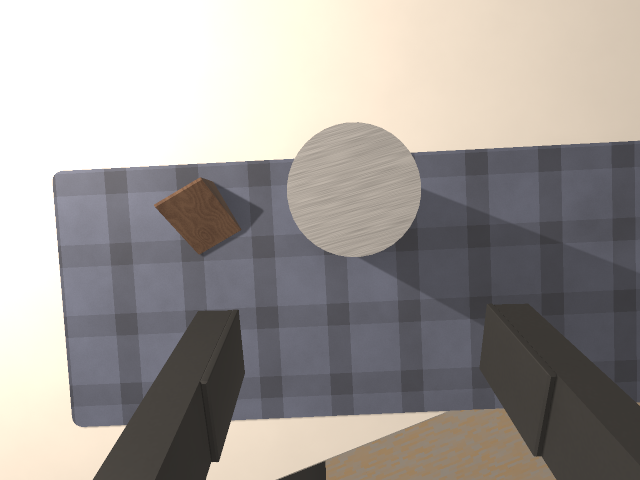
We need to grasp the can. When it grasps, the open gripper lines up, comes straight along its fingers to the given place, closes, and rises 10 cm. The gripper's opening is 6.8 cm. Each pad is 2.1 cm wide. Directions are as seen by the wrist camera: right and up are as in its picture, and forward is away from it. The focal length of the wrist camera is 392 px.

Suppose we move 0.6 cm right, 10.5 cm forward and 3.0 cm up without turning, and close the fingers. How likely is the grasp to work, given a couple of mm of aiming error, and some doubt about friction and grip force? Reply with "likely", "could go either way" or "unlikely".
could go either way

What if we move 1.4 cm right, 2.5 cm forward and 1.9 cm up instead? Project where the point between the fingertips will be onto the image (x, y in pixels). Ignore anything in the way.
(395, 265)
